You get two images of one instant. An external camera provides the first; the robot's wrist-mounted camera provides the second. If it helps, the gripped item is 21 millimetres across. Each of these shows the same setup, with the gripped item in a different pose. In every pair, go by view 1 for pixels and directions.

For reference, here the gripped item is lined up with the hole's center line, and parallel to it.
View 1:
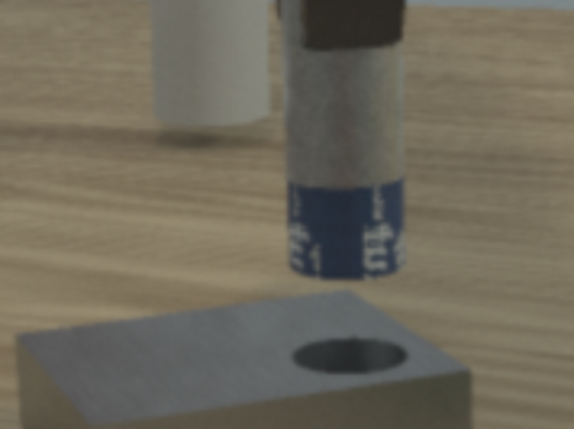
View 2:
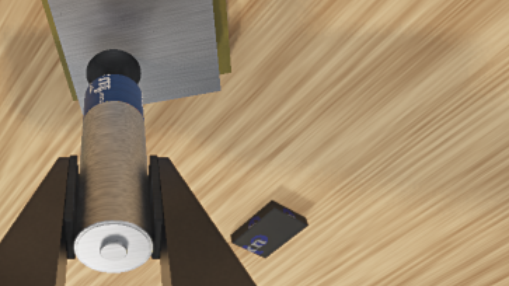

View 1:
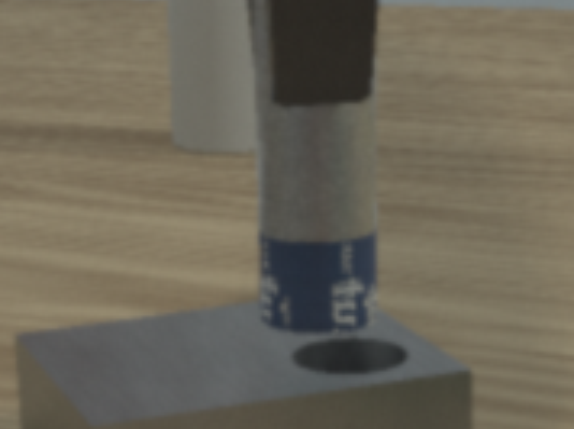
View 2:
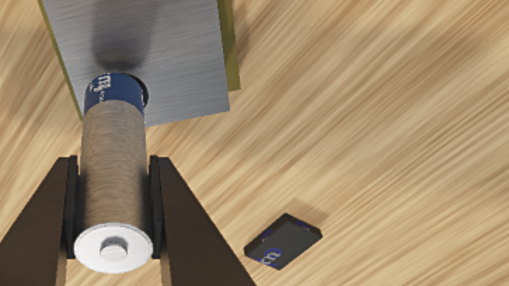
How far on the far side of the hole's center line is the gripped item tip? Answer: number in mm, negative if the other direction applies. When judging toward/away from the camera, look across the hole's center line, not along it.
-3.2
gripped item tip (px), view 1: [318, 318]
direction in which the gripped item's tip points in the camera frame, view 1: [0.04, 0.97, 0.24]

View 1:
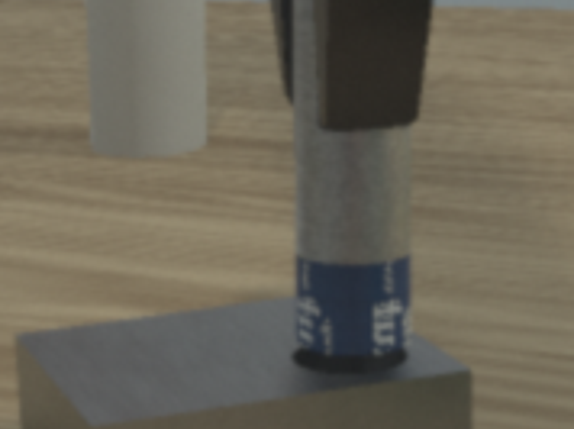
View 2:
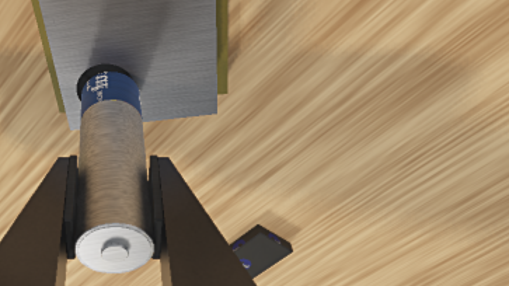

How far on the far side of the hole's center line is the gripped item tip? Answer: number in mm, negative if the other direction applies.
+2.0
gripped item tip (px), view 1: [353, 339]
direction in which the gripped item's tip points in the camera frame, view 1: [0.03, 0.98, 0.22]

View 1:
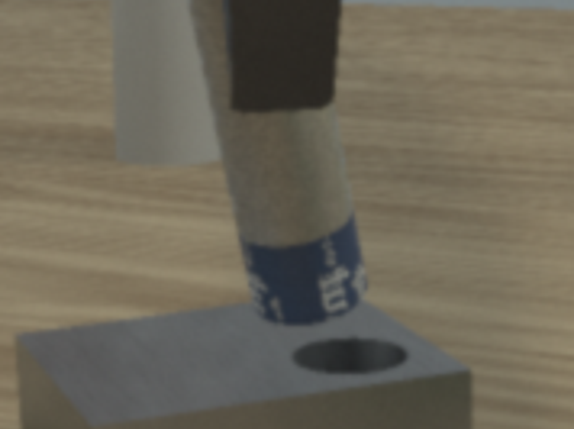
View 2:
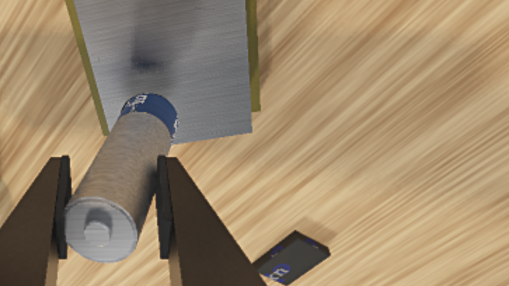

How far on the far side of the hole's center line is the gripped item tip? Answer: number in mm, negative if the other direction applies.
-0.8
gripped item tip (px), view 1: [310, 295]
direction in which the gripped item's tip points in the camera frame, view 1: [0.21, 0.86, 0.47]

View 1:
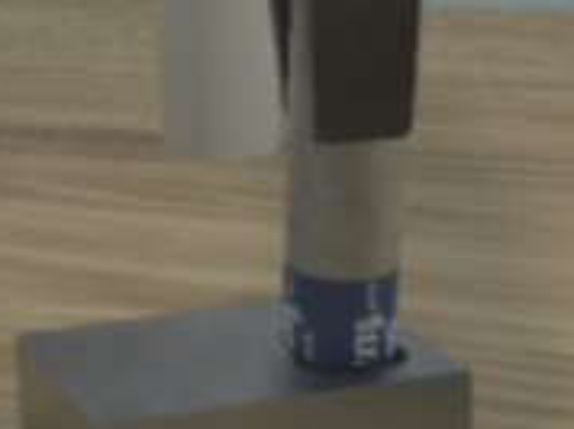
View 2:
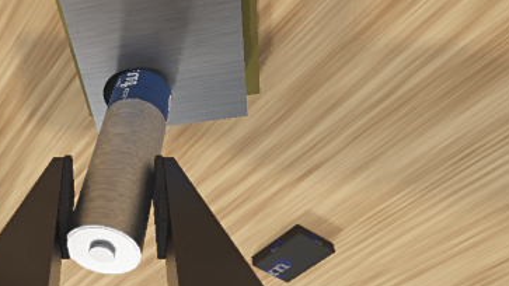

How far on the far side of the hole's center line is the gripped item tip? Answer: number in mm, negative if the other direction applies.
+3.3
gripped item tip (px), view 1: [338, 342]
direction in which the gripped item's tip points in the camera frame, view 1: [0.00, 0.93, 0.36]
